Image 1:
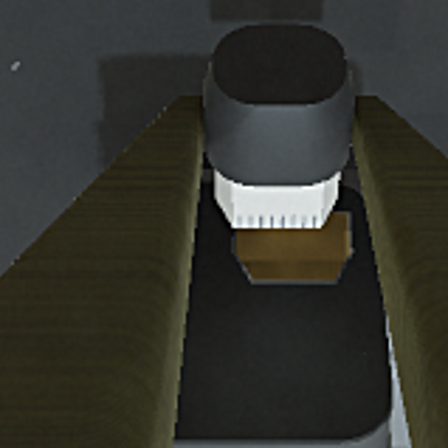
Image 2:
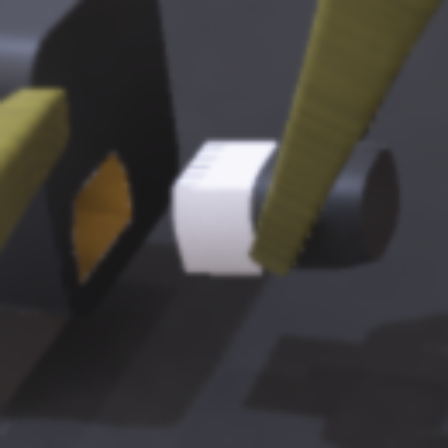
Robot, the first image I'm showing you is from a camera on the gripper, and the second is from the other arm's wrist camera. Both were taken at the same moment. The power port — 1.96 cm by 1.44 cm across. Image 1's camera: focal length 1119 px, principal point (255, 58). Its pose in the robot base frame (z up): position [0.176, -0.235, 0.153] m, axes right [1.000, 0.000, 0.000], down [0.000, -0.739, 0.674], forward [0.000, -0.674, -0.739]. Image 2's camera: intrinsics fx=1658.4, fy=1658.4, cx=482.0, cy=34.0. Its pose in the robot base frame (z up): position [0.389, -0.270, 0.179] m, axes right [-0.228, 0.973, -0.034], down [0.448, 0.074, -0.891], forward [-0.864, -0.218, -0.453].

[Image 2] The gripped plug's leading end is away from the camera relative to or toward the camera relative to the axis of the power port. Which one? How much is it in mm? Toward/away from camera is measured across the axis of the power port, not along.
Away, 1.5 mm
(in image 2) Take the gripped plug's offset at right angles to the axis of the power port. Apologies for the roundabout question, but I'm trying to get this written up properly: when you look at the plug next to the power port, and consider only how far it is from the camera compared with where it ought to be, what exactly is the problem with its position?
It's too far from the camera
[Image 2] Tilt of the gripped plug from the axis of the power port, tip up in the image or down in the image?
Down
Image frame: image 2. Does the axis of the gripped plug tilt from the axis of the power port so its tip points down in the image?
Yes
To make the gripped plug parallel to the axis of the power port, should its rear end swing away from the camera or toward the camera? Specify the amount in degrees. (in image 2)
Away, 3 deg
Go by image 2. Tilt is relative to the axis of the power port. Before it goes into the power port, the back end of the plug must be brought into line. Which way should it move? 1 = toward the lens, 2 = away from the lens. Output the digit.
2
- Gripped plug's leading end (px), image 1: (276, 192)
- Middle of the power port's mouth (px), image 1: (292, 245)
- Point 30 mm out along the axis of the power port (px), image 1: (297, 123)
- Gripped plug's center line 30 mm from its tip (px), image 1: (279, 69)
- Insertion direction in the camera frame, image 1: [0.00, 0.74, 0.67]
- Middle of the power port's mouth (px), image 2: (101, 211)
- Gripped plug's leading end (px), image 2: (198, 202)
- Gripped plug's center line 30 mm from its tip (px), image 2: (373, 203)
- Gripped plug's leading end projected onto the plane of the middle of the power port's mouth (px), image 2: (107, 192)
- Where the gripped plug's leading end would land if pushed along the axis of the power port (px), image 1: (275, 253)
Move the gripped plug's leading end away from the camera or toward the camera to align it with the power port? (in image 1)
Away
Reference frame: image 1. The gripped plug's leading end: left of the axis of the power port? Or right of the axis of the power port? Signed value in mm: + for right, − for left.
-3.0
